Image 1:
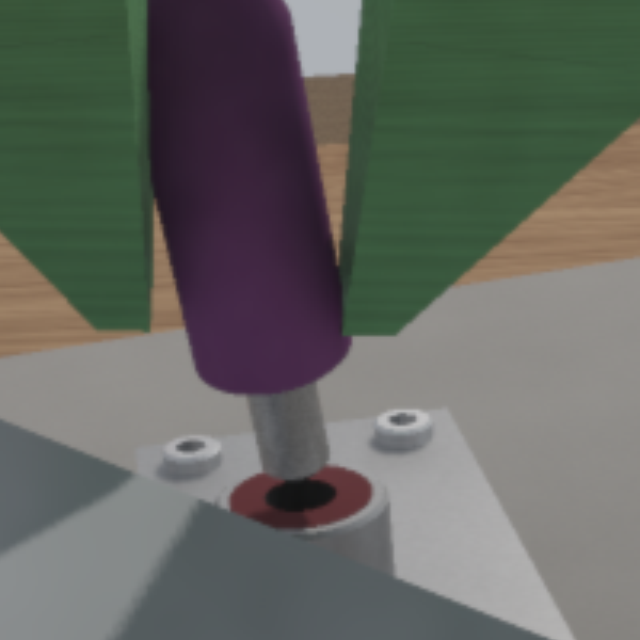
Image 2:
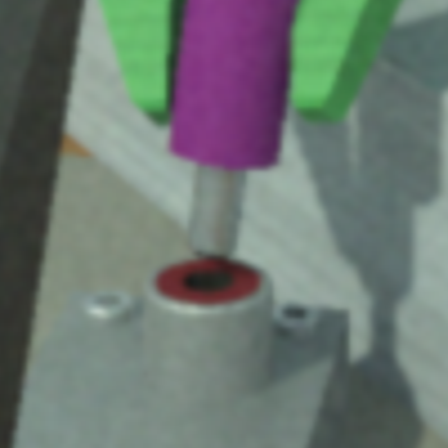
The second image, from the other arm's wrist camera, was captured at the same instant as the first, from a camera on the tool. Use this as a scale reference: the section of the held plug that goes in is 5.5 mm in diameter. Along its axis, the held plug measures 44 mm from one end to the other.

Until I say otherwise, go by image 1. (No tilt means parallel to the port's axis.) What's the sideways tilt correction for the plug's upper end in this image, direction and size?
Right, 5°
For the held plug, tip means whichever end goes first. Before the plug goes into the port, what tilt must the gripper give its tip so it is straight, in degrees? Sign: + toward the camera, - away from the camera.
+11°
